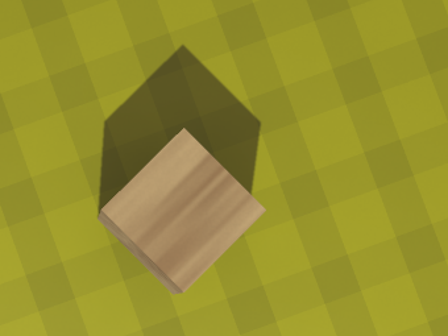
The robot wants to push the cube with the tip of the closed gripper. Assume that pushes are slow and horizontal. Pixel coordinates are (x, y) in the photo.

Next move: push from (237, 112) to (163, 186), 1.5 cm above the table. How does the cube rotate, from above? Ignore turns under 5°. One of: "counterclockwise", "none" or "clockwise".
counterclockwise
